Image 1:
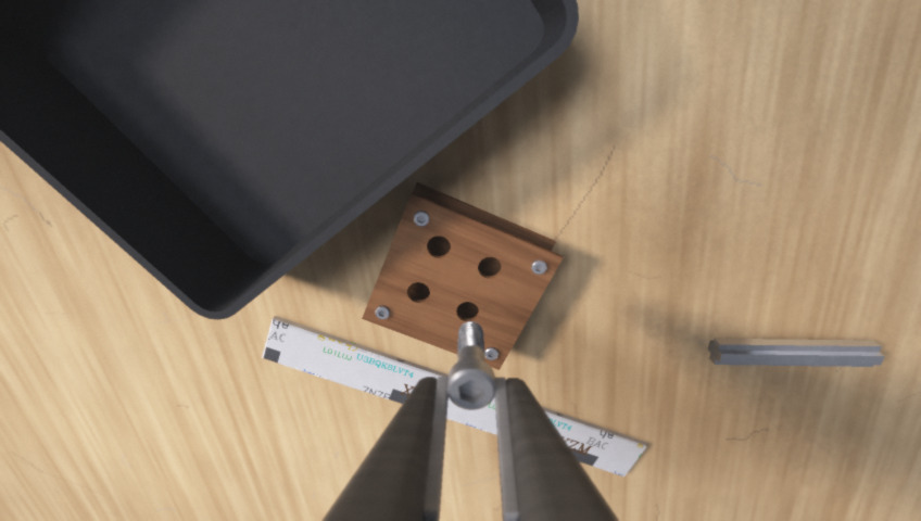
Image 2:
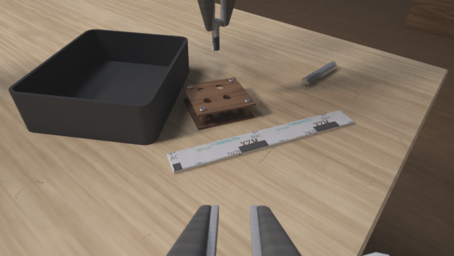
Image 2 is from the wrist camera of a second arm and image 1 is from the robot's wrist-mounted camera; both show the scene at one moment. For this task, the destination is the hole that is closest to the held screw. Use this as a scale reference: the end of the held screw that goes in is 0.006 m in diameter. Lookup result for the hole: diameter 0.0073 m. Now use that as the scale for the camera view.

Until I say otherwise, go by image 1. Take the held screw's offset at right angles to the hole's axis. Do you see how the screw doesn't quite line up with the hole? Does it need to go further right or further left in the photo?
It needs to go further right.
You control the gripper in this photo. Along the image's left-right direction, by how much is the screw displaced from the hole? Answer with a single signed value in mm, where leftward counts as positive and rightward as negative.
+6 mm
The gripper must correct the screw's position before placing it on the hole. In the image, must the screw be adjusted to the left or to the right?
To the right
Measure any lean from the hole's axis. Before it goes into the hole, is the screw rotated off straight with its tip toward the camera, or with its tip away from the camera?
It's rotated with its tip away from the camera.
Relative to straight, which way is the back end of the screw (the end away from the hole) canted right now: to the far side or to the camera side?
Camera side
